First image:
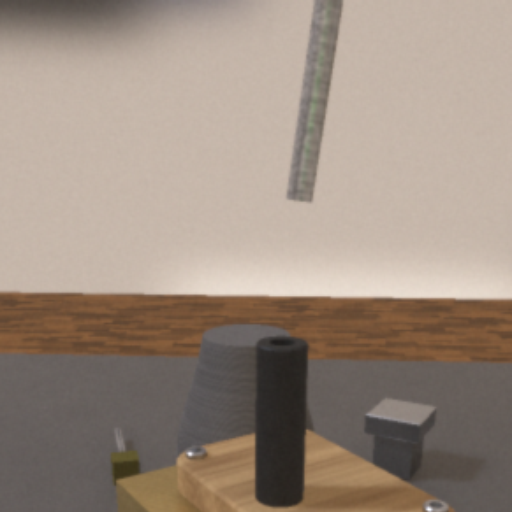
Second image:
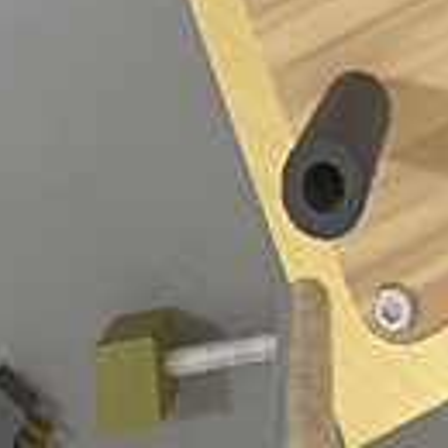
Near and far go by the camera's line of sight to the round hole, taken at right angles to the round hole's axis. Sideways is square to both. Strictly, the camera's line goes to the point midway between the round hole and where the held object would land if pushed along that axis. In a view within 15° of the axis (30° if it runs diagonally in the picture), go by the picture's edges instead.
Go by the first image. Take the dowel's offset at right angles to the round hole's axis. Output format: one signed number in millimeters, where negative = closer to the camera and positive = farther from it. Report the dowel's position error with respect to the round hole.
-2
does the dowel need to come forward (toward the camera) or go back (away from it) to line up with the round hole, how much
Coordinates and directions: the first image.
back, 2 mm
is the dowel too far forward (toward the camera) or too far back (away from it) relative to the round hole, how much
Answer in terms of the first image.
too far forward, 2 mm
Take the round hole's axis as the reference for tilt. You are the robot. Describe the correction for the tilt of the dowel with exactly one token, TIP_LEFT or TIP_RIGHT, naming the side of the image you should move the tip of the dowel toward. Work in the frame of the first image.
TIP_RIGHT
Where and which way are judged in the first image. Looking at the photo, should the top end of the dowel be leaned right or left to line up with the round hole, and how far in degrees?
Left, 7°
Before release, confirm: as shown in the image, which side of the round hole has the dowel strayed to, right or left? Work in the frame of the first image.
Right
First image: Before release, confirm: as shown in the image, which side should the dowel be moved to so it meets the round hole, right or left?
Left
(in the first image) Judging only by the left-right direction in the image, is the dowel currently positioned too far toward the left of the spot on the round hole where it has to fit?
No
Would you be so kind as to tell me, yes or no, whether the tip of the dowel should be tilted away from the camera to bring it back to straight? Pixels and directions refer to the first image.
Yes
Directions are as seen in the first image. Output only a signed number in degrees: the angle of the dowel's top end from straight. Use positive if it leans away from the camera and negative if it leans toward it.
4
